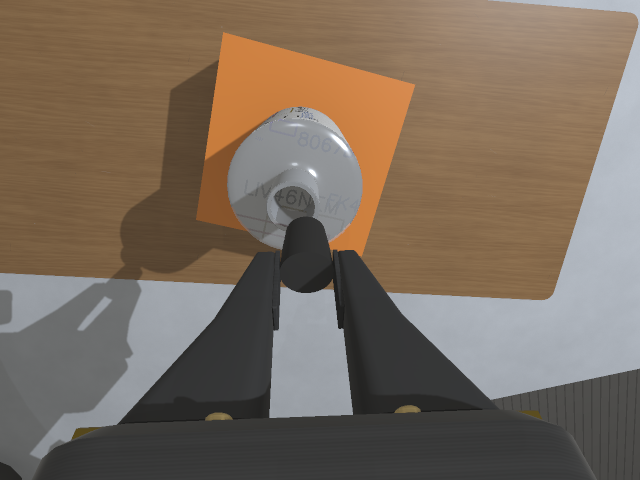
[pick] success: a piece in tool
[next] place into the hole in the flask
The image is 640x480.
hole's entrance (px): (292, 207)
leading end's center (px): (305, 232)
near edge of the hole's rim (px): (294, 186)
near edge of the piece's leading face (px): (307, 216)
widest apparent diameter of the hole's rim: 44 px
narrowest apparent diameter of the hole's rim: 42 px
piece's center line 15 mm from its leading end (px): (306, 257)
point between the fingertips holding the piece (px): (306, 261)
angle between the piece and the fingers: 0 degrees
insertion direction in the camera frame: [-0.02, -0.37, 0.93]
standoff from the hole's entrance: 0.0101 m
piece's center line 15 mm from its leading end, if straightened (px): (305, 248)
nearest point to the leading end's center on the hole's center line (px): (291, 215)
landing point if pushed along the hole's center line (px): (305, 224)
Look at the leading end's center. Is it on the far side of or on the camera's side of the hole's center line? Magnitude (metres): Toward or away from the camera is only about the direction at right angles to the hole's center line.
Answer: 0.0064 m to the far side
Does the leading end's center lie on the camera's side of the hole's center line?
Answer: no
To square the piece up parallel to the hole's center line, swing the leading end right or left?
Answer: right
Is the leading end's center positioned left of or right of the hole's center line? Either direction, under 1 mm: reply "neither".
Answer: right
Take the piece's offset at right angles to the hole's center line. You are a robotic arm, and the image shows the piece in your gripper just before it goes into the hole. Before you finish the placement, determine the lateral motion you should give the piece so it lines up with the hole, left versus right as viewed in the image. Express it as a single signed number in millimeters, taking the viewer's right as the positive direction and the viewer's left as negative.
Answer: -5.7 mm
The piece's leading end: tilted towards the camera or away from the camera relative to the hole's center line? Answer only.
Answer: towards
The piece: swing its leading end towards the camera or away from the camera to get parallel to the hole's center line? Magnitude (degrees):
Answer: 15 degrees away
